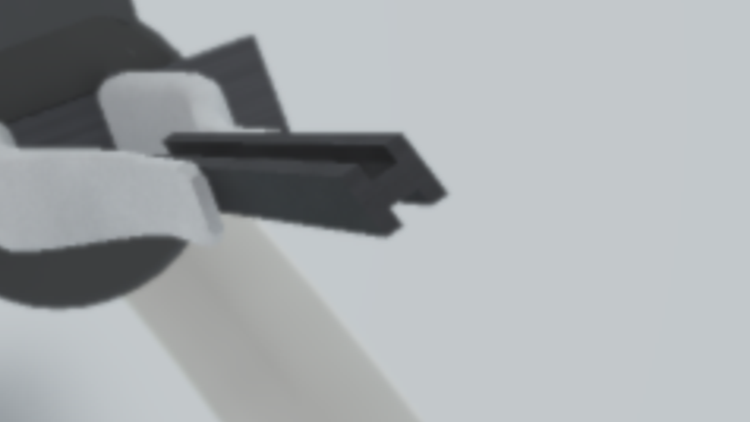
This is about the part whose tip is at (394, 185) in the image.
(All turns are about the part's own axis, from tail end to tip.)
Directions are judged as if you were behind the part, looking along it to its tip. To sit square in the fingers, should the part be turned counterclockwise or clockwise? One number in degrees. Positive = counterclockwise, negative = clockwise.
16
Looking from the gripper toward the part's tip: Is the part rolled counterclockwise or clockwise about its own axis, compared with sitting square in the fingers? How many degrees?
Clockwise, 16 deg
